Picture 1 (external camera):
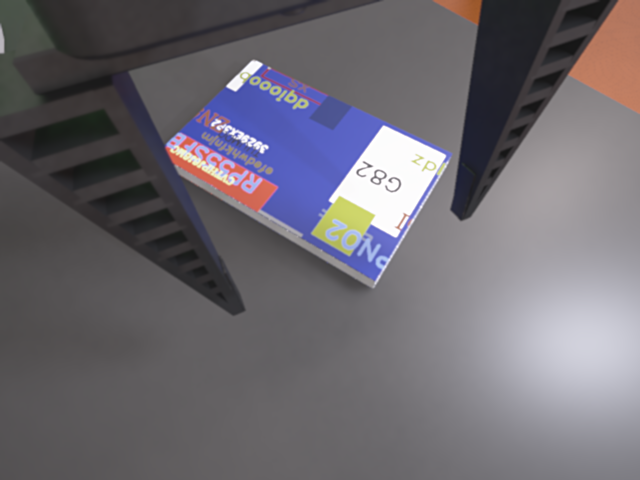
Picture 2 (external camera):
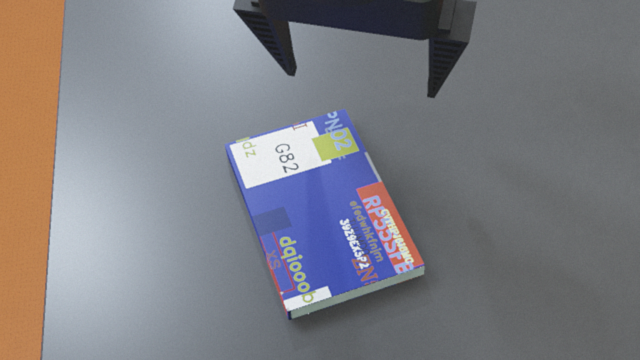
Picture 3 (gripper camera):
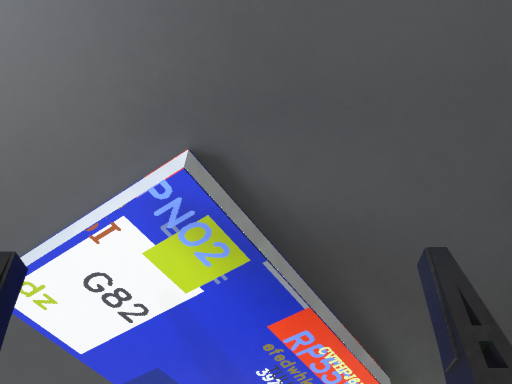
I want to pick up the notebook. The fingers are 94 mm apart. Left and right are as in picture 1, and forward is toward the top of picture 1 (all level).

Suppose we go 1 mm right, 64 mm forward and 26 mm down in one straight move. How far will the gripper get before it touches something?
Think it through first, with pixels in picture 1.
Path of the gripper's tip: (355, 256) to (346, 165)
Height above the table: 47 mm to 21 mm
Nothing is in the way.
Answer: All the way
